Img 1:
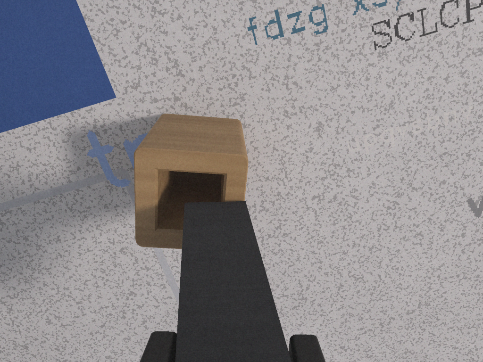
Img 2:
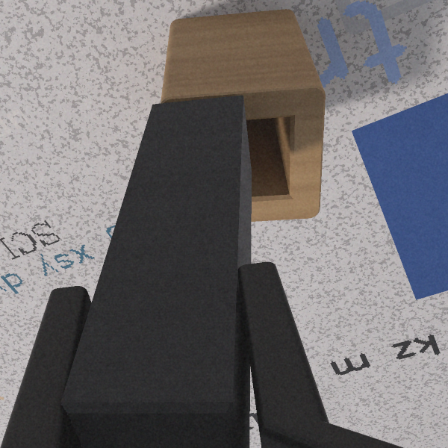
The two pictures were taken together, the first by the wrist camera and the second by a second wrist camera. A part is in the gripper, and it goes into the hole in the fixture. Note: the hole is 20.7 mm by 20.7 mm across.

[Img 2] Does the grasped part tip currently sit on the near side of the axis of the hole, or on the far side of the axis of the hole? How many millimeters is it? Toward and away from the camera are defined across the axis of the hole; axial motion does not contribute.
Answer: 7.7 mm to the near side
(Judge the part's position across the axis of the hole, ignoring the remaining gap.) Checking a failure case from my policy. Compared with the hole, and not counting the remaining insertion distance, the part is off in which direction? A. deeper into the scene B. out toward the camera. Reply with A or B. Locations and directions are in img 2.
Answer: B
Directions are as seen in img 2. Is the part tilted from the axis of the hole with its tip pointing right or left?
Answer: Right
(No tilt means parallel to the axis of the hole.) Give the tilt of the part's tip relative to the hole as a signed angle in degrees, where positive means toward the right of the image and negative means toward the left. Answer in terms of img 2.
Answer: +4°
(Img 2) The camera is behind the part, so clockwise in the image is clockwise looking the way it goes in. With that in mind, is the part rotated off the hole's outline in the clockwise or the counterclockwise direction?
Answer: It's rotated off in the counterclockwise direction.
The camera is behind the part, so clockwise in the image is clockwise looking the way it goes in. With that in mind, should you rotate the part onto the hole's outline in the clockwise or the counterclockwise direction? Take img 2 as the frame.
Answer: Rotate it in the clockwise direction.
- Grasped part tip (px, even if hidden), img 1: (215, 227)
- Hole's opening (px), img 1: (189, 203)
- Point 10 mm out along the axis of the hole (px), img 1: (186, 217)
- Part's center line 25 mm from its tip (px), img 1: (219, 273)
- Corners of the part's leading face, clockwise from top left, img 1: (187, 203), (242, 202), (241, 249), (188, 251)
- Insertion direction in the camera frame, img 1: [-0.04, -0.38, 0.93]
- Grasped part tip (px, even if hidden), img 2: (203, 137)
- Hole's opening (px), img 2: (244, 162)
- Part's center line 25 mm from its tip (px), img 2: (194, 204)
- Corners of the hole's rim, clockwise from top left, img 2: (195, 125), (290, 118), (290, 196), (202, 201)
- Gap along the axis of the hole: 0.9 mm
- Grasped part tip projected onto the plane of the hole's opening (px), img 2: (203, 135)
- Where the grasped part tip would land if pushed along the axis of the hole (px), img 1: (215, 225)
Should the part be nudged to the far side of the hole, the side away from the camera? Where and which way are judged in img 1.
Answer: No
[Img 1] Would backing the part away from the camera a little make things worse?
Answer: Yes
